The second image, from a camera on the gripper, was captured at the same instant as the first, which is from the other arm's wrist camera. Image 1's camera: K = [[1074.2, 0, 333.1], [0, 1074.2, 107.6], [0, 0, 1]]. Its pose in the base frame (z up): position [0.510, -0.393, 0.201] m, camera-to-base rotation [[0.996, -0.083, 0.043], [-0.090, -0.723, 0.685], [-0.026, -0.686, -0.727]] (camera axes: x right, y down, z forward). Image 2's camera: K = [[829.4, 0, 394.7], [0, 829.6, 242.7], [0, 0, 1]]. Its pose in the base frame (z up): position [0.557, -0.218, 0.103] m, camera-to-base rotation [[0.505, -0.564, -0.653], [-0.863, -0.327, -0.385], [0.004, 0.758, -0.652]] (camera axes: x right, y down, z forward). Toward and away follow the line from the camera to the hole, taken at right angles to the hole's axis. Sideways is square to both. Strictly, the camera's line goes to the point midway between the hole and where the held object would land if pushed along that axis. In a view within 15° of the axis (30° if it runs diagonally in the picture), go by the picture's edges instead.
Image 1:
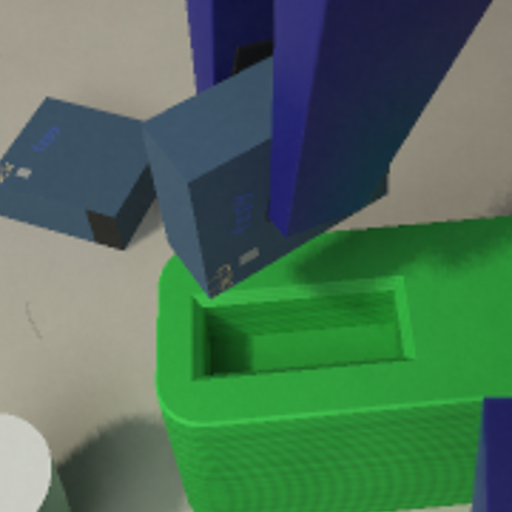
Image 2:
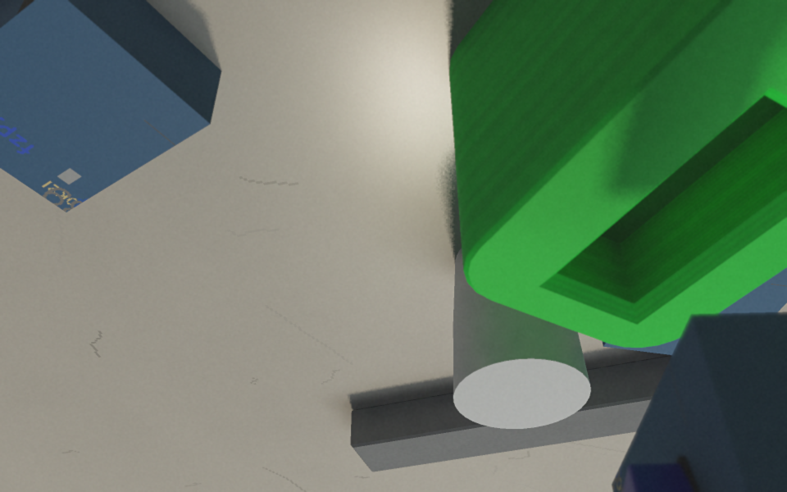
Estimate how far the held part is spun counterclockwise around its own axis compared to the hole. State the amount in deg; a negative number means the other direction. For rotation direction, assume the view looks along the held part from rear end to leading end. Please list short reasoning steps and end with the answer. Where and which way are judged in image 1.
Across its leading end, its midline runs from x=188, y=270 to x=364, y=168
Matched to the hole, that would run from x=174, y=227 to x=384, y=209
So it's rolled about 30° counterclockwise
Answer: +30
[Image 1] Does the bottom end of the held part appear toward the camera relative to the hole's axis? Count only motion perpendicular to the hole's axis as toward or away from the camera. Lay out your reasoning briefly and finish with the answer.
Image 1: leading end at x=279, y=218, hole at x=301, y=326
Image 2: leading end at x=709, y=411, hole at x=693, y=224
Let g be the gap along the axis, d the offset away from image 1's camera, and s the offset to the right in image 1
s ≈ -1.9 mm
In image 1 it looks 17.7 mm out along the axis: 0.53 g + 0.85 d + 0.01 s = 17.7
In image 2 it looks 18.8 mm out along the axis: 0.78 g - 0.52 d - 0.36 s = 18.8
Solving: g = 26.2 mm, d = 4.5 mm
Answer: no
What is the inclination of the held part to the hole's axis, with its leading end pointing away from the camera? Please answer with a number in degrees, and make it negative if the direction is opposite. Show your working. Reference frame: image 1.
If it were straight, the held part would be seen about 38° from end-on
It's seen about 36° from end-on
Its rear end leans 38 - 36 = 2° toward the camera, so its leading end points away from the camera
Answer: +2
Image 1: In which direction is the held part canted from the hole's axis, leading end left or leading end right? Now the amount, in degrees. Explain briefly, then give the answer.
Leading end at x=279, y=218
20 mm back along its center line: x=272, y=139
If it were straight, that would be at x=271, y=137
The difference has a component of 0.7 px right
At about 6.63 px/mm, that's 0.7 / 6.63 = 0.1 mm
Its rear end leans asin(0.1 / 20) = 0° that way
Answer: 0°
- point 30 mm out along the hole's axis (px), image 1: x=292, y=224
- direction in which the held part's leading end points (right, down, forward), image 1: [0.02, 0.67, 0.74]
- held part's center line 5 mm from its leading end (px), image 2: x=723, y=456
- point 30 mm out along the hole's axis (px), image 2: x=764, y=446
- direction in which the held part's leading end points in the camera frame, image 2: [-0.03, -0.76, 0.65]
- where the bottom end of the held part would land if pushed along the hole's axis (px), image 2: x=655, y=221
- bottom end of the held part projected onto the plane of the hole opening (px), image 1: x=288, y=306
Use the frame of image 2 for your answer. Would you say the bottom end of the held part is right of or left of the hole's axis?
left
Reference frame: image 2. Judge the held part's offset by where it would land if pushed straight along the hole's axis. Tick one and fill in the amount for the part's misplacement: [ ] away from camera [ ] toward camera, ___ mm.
Toward camera, 2.5 mm
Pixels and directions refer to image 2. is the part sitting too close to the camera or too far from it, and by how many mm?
too close to the camera, 2.5 mm
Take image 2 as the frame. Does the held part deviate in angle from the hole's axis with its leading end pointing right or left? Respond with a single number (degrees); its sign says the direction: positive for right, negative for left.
-1
